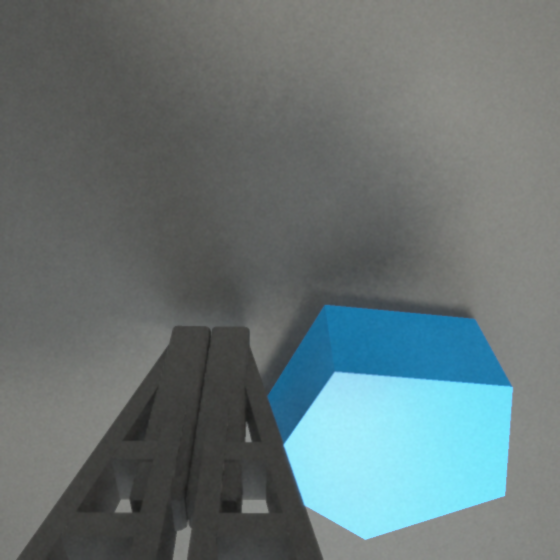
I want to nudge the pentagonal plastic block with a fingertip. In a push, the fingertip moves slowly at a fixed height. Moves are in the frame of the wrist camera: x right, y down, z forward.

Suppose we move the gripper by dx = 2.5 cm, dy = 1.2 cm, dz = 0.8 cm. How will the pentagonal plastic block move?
It slides along with almost no turn.

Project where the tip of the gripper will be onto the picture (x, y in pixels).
(338, 392)
